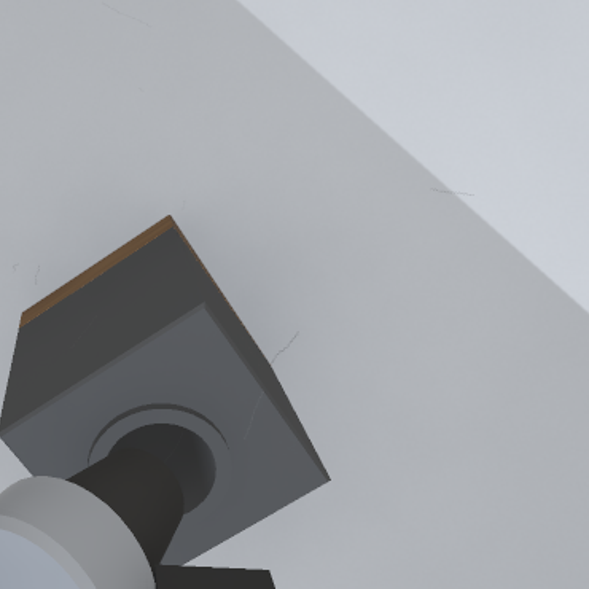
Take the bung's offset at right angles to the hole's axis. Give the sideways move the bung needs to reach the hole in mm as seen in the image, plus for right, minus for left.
+3.2 mm

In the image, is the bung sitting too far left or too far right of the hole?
Left

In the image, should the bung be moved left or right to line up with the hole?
Right

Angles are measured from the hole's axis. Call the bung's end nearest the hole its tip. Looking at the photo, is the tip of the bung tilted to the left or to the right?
To the right.

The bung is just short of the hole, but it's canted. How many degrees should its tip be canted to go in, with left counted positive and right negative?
+31°

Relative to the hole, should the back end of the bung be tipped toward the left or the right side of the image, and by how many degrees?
Toward the right side, 31 degrees

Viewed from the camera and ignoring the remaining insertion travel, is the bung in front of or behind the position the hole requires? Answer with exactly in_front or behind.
in_front

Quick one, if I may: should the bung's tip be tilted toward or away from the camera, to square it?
Toward

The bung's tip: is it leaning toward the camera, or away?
away

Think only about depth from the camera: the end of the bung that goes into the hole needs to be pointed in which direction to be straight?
Toward the camera
